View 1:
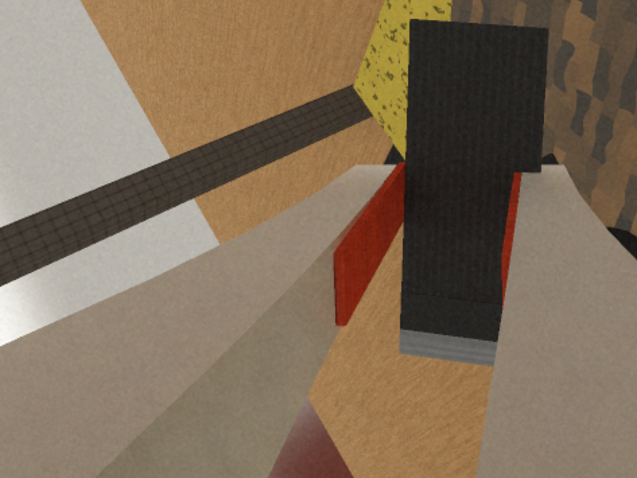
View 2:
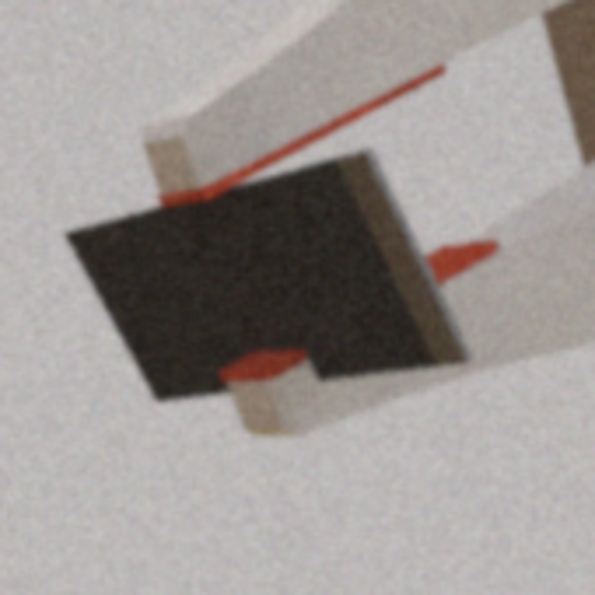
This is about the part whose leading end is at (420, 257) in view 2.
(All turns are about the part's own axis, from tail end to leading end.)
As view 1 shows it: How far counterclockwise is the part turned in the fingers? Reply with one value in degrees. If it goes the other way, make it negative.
-8
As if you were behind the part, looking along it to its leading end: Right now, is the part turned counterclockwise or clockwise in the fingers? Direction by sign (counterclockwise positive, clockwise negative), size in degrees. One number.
-8
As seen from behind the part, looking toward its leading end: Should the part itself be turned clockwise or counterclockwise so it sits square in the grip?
Counterclockwise
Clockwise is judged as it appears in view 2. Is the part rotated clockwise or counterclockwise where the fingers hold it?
Counterclockwise
